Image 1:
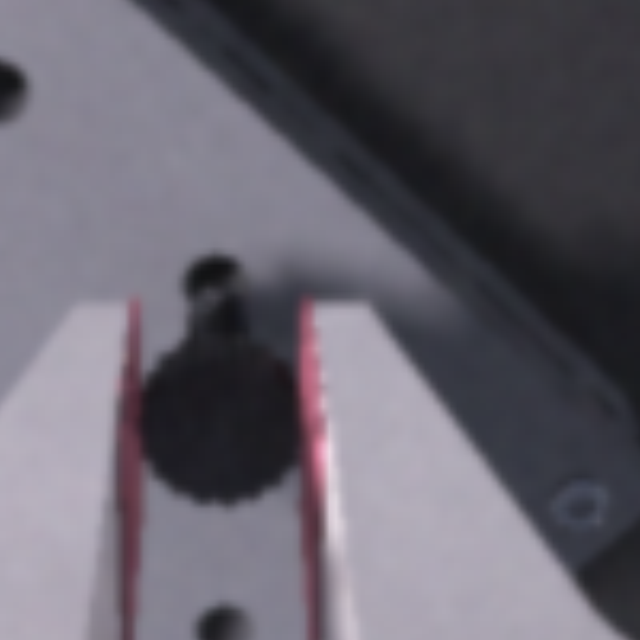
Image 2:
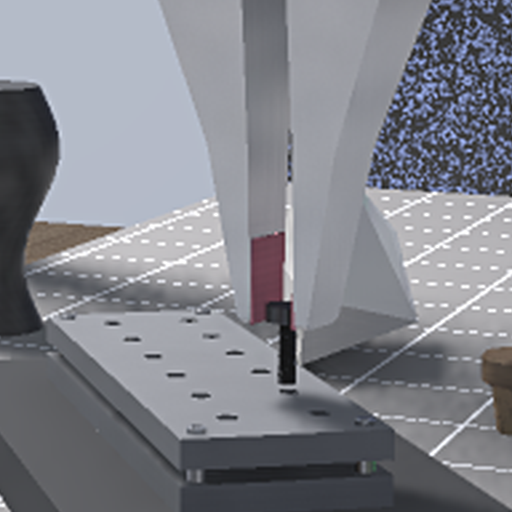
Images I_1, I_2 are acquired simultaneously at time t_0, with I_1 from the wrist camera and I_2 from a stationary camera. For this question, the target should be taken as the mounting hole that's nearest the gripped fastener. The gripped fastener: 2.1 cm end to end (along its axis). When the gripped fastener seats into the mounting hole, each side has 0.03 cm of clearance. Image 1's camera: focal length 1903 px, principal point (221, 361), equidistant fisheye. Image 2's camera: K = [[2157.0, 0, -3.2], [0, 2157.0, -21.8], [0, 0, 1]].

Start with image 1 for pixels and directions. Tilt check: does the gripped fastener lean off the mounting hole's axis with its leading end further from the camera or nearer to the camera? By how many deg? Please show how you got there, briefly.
If it were straight, the gripped fastener would be seen about 25° from end-on
It's seen about 24° from end-on
Its rear end leans 25 - 24 = 1° nearer to the camera, so its leading end points further from the camera
Final answer: further, 1°
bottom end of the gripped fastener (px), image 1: (217, 314)
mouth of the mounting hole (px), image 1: (216, 285)
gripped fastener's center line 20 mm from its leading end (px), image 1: (221, 430)
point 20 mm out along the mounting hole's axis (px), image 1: (216, 399)
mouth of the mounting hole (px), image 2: (288, 391)
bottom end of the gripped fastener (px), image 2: (286, 383)
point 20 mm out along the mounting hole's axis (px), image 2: (289, 315)
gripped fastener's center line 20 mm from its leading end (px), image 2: (288, 307)
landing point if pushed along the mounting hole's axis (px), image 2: (286, 392)
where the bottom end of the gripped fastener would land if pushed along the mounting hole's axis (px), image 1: (217, 301)
